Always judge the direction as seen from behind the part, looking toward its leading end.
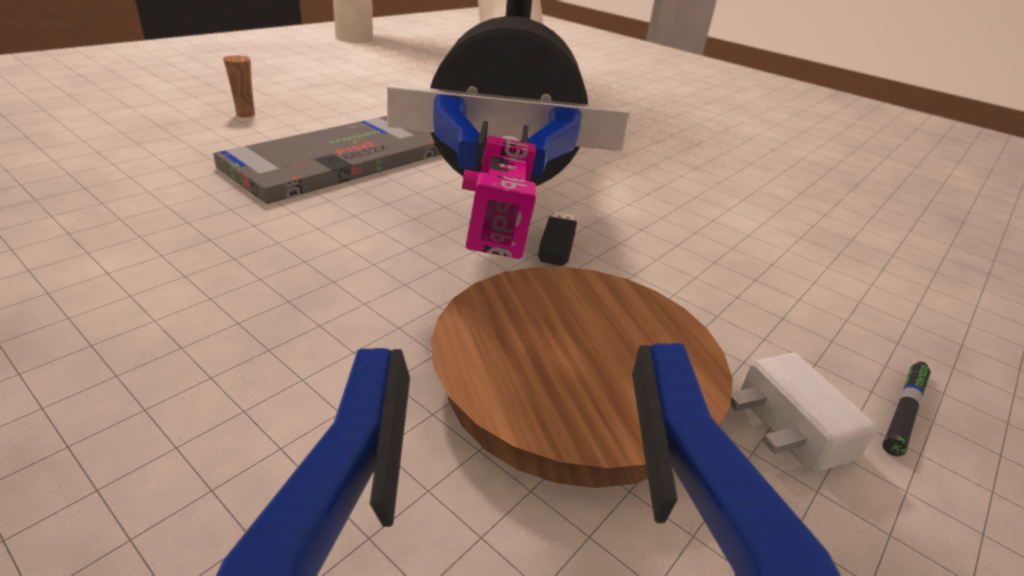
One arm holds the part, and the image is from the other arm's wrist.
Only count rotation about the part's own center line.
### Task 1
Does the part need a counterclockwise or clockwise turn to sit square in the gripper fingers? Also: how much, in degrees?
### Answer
6° clockwise

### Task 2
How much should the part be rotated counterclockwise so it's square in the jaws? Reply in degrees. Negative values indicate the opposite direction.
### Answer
-6
